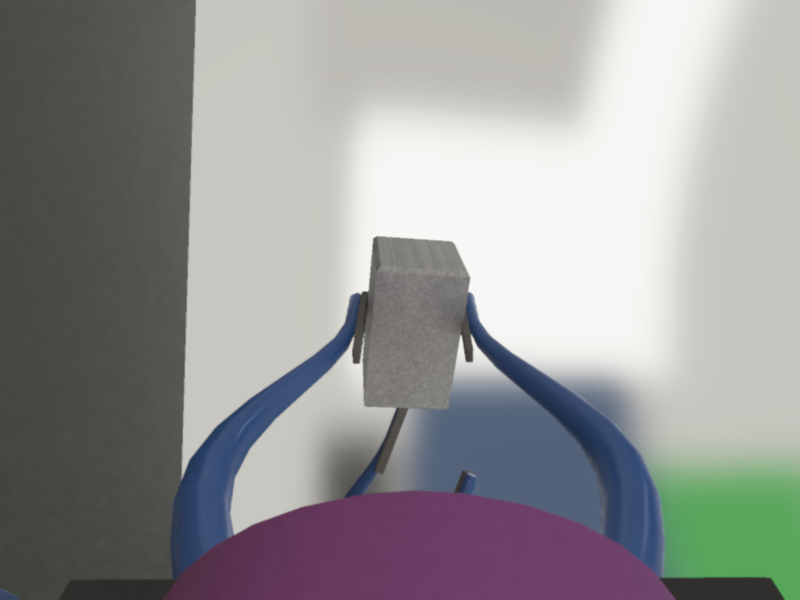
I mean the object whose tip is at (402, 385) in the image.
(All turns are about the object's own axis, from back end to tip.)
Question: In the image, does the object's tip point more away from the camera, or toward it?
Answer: away
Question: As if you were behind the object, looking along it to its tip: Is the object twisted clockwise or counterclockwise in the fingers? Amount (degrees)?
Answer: counterclockwise, 5.4 degrees
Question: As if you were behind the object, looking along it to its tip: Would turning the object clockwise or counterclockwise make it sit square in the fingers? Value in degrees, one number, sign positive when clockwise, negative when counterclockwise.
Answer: 5.4
